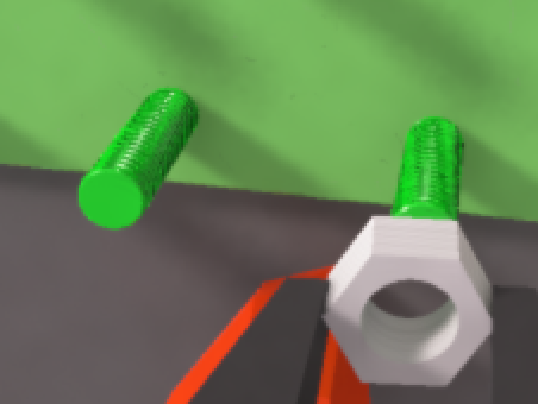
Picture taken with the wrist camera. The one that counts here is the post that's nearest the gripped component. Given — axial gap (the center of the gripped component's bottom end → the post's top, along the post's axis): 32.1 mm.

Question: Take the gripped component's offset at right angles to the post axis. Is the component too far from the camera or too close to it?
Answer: Too close to the camera, by 12 mm.

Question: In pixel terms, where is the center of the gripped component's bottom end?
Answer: (409, 278)

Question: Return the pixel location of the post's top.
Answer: (422, 233)

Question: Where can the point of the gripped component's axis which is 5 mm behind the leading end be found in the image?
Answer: (409, 303)

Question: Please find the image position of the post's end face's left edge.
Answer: (389, 229)

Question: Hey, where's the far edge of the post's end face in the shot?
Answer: (418, 262)

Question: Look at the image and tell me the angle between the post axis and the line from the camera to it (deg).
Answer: 29

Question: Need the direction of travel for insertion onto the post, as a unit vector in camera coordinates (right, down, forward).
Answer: [0.02, -0.32, 0.95]

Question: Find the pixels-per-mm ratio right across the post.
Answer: 6.9

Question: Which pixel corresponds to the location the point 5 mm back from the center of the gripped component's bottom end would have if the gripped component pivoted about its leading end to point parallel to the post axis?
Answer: (406, 302)

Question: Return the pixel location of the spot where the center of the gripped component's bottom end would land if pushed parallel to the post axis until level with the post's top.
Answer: (427, 157)
